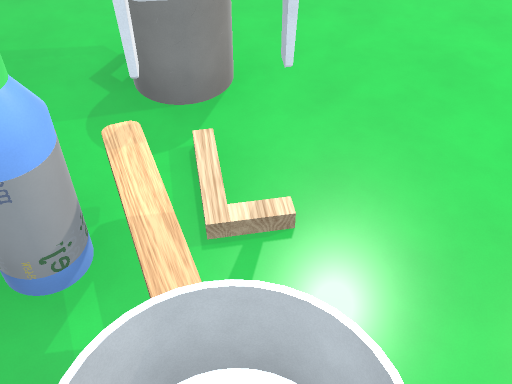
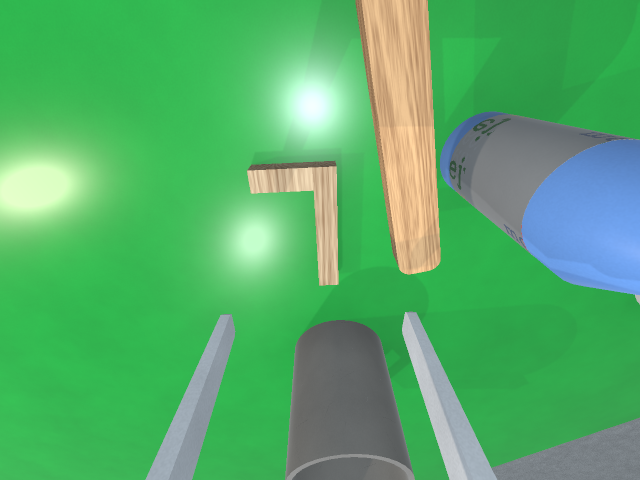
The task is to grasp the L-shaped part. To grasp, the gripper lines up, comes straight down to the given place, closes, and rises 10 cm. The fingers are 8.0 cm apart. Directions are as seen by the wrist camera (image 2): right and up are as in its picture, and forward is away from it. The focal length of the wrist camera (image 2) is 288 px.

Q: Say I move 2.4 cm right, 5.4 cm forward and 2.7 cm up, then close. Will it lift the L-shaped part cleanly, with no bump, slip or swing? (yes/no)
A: no

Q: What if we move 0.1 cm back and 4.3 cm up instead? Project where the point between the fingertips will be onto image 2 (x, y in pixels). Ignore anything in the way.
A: (318, 230)

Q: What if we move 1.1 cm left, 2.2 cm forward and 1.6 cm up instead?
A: (297, 281)
